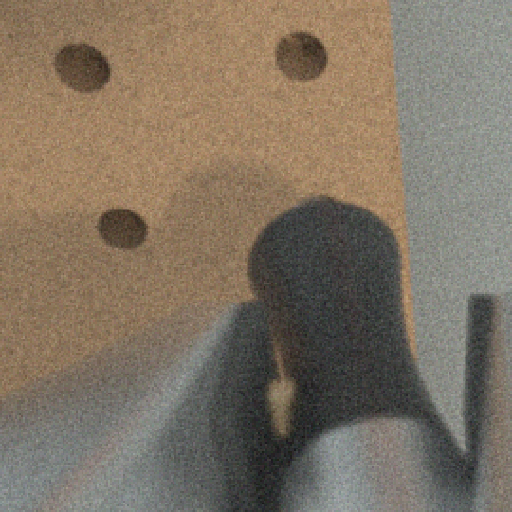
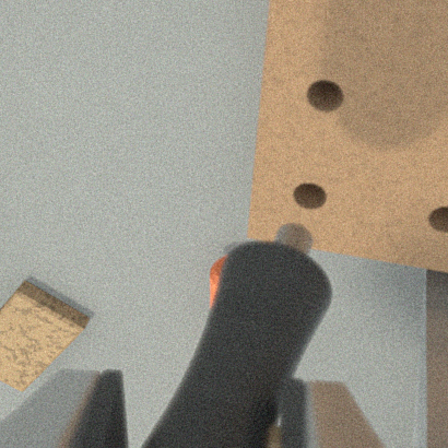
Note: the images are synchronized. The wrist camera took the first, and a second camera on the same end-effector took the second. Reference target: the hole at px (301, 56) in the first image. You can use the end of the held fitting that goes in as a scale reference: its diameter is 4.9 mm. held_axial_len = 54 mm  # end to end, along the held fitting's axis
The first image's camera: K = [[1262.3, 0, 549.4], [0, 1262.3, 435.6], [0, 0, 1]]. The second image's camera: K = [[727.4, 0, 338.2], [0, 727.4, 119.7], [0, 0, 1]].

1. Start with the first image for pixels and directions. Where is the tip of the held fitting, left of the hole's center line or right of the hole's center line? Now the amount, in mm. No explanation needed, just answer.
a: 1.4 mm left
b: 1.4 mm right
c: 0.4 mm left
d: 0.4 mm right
b
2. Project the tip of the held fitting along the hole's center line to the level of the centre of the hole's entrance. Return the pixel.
(314, 128)
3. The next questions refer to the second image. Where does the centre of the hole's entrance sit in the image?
(309, 196)
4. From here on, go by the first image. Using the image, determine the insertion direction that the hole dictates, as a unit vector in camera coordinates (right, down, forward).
[-0.14, -0.65, 0.75]
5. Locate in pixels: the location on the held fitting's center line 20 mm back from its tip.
(341, 336)
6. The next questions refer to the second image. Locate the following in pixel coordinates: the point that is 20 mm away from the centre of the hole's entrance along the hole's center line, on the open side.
(290, 287)
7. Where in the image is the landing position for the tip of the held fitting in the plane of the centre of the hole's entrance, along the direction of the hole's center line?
(313, 155)
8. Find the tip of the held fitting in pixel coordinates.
(295, 236)
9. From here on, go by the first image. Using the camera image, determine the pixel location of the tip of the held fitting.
(314, 218)
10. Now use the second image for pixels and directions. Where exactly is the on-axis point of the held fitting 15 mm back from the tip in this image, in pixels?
(261, 321)
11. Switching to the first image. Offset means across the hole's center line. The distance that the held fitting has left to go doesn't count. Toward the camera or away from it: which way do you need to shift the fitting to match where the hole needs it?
Toward
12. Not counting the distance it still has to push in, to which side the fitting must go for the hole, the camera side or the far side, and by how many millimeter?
To the camera side, 8.0 mm.
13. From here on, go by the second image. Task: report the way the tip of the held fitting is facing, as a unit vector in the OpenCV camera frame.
[0.21, -0.52, 0.83]
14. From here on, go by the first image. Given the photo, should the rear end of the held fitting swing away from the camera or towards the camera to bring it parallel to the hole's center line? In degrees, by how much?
1 deg away
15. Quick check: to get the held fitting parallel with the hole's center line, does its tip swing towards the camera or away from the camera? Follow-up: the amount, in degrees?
1 deg towards
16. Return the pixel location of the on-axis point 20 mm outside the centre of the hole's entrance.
(299, 149)
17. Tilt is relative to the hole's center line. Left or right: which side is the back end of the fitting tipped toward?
Right
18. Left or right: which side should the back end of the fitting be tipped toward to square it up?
Left
